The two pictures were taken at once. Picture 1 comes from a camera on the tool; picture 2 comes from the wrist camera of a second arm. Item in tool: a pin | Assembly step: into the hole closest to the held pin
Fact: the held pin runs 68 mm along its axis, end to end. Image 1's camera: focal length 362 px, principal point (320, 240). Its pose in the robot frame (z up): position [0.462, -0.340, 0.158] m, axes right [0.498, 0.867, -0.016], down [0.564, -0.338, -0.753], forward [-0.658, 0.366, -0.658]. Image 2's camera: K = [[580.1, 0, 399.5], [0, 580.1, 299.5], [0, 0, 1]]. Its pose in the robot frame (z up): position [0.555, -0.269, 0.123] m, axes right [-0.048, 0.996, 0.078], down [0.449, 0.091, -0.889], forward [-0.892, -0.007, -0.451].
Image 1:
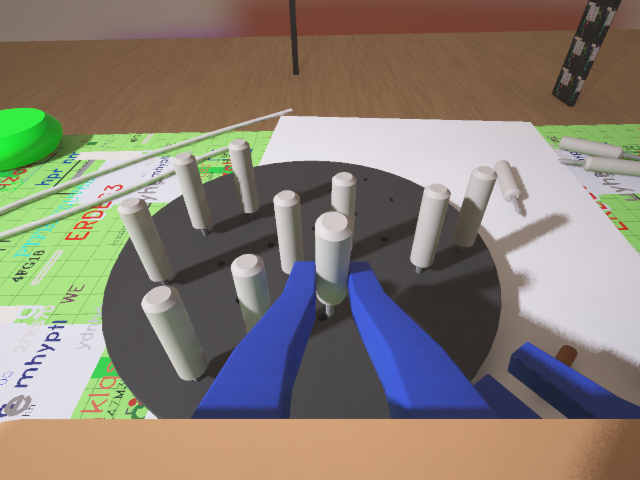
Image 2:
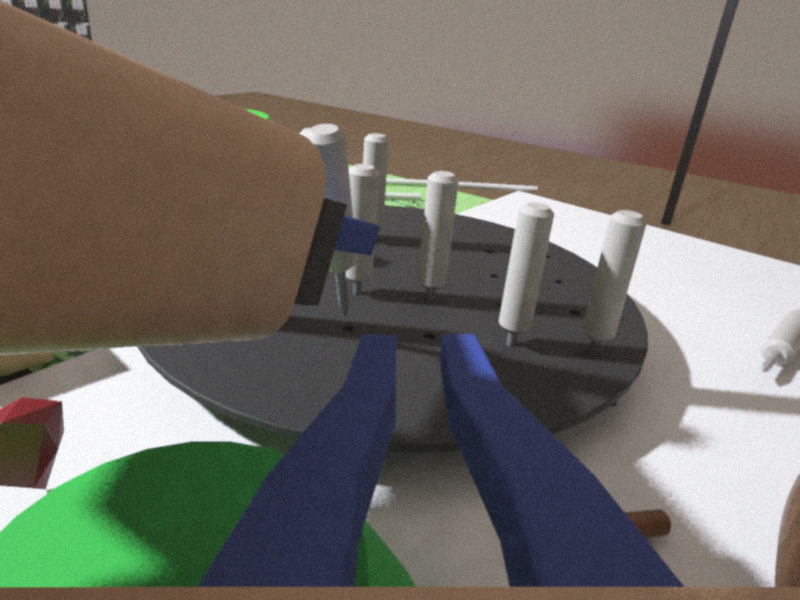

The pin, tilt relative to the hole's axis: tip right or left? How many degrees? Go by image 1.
1° left
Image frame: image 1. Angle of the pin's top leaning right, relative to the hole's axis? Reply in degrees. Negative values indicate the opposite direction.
1
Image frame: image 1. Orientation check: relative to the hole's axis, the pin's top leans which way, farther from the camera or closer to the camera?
closer
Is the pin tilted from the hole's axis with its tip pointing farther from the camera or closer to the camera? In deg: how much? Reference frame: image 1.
13° farther
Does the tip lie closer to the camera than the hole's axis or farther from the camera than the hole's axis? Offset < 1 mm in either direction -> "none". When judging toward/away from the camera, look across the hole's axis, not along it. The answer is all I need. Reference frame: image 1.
closer
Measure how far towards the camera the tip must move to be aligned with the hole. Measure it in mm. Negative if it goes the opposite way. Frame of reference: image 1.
-7
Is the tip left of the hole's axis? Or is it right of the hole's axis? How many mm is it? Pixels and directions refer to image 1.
3 mm right
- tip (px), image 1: (329, 316)
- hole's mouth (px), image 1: (322, 317)
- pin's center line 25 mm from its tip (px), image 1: (331, 290)
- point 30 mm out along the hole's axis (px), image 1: (321, 274)
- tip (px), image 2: (345, 316)
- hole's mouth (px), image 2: (348, 328)
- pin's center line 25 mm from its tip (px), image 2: (338, 257)
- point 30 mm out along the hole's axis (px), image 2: (351, 253)
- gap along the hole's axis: 9 mm
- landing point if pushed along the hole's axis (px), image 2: (344, 338)
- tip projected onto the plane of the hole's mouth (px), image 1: (329, 328)
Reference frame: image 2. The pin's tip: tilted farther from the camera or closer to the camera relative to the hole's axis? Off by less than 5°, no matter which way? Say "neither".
farther
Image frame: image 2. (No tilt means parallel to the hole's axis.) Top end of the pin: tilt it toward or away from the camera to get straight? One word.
away
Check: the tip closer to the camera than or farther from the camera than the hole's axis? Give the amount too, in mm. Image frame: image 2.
7 mm closer
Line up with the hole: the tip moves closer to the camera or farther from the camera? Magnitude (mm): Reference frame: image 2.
7 mm farther
